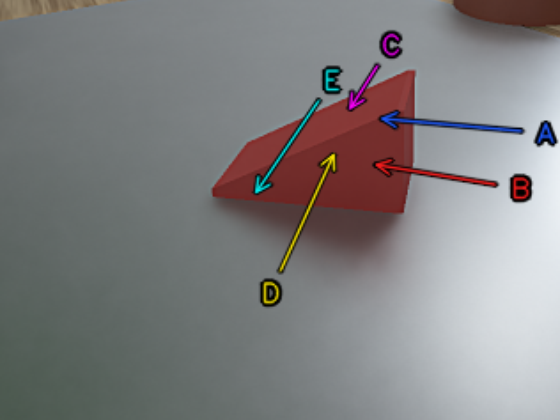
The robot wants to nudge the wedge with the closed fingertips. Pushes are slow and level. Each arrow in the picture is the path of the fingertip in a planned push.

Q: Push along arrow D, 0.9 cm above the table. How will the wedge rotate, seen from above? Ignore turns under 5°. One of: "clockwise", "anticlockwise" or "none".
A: clockwise
